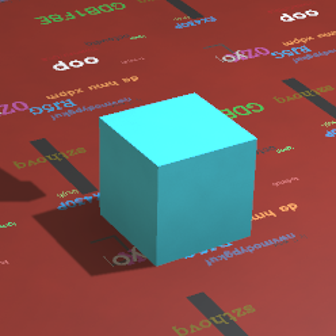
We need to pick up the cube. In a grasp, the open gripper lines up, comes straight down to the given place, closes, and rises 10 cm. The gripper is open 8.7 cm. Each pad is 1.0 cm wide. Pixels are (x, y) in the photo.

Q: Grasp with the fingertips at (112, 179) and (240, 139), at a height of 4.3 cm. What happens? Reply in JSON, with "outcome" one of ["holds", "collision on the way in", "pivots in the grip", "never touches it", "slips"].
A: {"outcome": "holds"}
